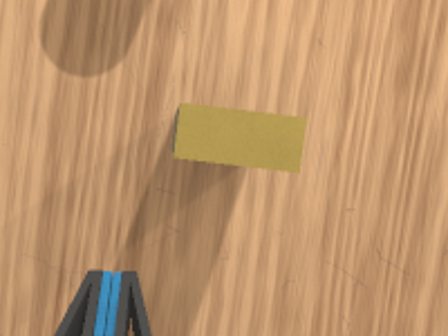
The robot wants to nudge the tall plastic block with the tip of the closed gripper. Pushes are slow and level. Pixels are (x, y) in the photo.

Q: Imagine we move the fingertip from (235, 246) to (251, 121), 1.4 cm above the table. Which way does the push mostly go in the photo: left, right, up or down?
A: up

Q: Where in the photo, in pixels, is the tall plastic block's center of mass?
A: (223, 136)

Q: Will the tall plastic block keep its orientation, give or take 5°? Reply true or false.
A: false
